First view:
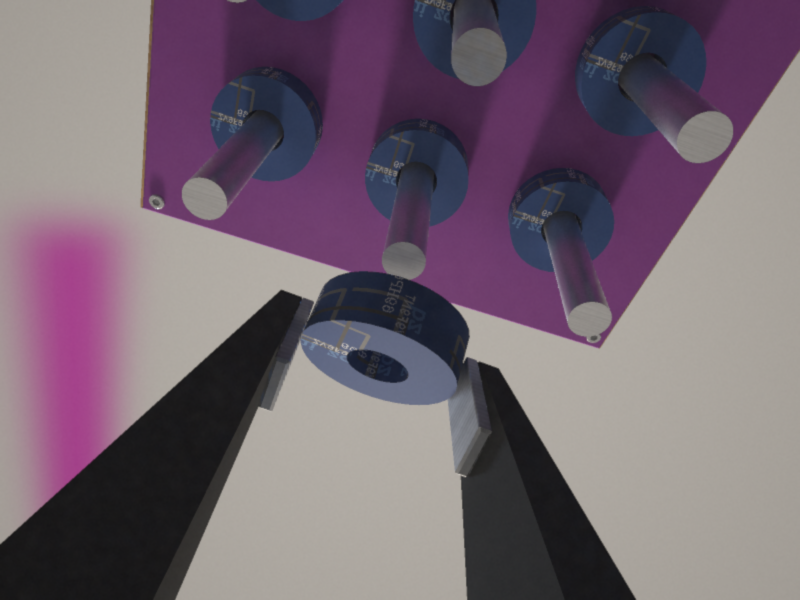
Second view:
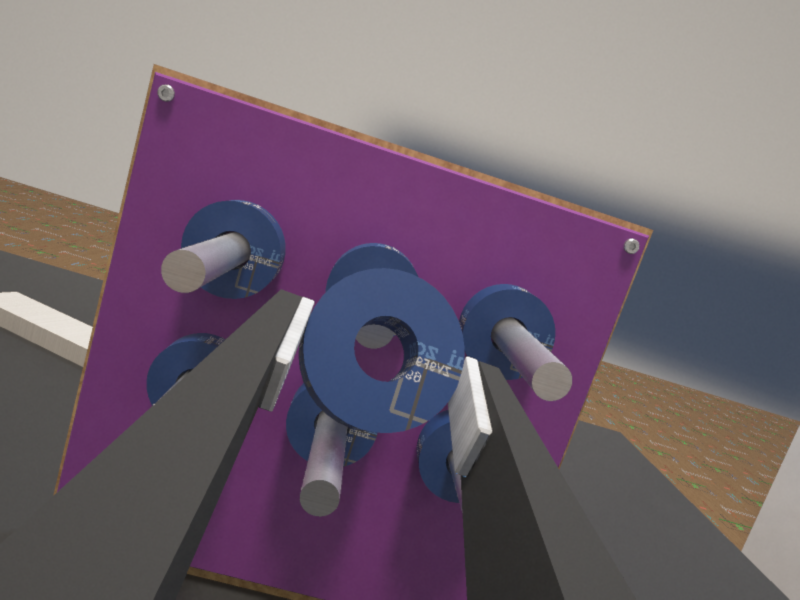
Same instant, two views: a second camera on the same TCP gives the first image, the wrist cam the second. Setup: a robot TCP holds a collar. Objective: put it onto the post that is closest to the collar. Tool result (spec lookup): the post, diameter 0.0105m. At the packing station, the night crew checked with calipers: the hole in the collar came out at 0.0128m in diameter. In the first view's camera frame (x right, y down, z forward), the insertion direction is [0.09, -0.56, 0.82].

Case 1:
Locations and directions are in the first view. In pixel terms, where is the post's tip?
[403, 261]
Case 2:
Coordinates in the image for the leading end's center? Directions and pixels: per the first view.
[394, 318]
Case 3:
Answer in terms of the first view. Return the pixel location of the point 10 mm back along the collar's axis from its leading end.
[379, 360]
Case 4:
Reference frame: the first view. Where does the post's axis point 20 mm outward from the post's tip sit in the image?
[396, 309]
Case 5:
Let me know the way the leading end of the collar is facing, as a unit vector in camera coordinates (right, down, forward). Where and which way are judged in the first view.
[0.28, -0.81, 0.52]
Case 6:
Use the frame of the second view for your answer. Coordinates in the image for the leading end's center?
[374, 354]
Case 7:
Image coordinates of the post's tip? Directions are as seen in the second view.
[373, 328]
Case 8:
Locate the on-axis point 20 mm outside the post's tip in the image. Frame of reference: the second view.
[374, 350]
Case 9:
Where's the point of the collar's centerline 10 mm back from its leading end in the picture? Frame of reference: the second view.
[385, 349]
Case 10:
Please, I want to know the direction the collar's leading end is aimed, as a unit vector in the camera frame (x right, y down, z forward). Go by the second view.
[-0.25, 0.19, 0.95]
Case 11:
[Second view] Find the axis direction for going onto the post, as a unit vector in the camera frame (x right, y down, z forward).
[-0.05, -0.19, 0.98]
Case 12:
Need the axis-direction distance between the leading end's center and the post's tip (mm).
23.2 mm
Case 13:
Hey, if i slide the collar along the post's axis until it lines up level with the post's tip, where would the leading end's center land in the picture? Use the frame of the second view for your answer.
[374, 328]
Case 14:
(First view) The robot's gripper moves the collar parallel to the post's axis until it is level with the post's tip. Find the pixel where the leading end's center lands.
[403, 261]
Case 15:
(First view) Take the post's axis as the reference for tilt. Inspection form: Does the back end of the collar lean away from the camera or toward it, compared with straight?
The back end leans 23° away from the camera.
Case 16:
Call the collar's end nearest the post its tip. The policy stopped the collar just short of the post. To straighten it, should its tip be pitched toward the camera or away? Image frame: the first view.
Its tip should be pitched away from the camera.
